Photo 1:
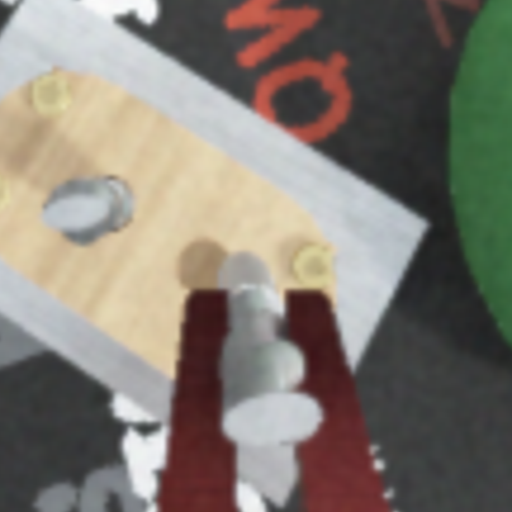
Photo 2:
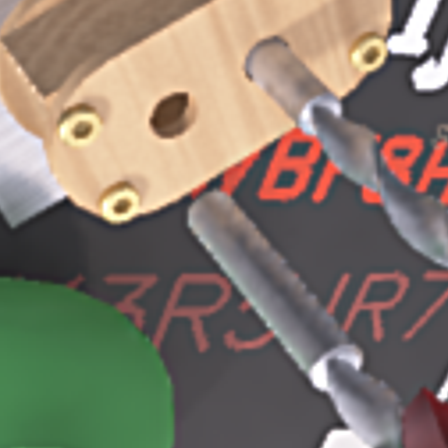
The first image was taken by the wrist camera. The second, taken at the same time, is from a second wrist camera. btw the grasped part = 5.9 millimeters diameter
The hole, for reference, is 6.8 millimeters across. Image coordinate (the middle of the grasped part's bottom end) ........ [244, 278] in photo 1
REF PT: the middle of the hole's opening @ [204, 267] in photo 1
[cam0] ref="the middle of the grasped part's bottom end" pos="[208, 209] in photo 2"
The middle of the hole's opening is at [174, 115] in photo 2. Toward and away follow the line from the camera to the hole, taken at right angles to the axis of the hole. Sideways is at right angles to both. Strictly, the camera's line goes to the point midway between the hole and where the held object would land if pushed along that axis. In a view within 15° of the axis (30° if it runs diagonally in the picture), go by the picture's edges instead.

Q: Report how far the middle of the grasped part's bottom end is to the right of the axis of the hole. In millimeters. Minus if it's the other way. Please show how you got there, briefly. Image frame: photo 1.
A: Leading end at [244, 278], hole at [204, 267]
Gap along the axis ≈ 15.0 mm
Pushed straight in, it lands at [239, 270]
Its miss has a component of 34.9 px to the right
Scale that way ≈ 8.16 px/mm
Offset = 34.9 / 8.16 = 4.3 mm
So: 4.3
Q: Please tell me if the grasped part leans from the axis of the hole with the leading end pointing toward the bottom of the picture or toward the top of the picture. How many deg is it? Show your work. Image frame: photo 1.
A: Leading end at [244, 278]
50 mm back along its center line: [260, 359]
If it were straight, that would be at [274, 325]
The difference has a component of 33.7 px toward the bottom of the picture
At about 14.86 px/mm, that's 33.7 / 14.86 = 2.3 mm
Its tail end leans asin(2.3 / 50) = 3° that way, so its leading end points toward the top of the picture
So: 3 degrees up
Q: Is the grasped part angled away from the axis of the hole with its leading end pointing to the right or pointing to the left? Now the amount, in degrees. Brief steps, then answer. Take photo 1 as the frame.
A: Leading end at [244, 278]
50 mm back along its center line: [260, 359]
If it were straight, that would be at [274, 325]
The difference has a component of 14.8 px to the left
At about 13.45 px/mm, that's 14.8 / 13.45 = 1.1 mm
Its tail end leans asin(1.1 / 50) = 1° that way, so its leading end points to the right
So: 1 degree right
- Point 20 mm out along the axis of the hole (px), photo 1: [206, 279]
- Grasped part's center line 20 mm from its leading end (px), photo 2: [288, 307]
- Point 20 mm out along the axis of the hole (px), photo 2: [250, 205]
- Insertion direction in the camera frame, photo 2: [-0.51, -0.61, 0.60]
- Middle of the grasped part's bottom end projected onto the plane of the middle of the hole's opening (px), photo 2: [153, 142]
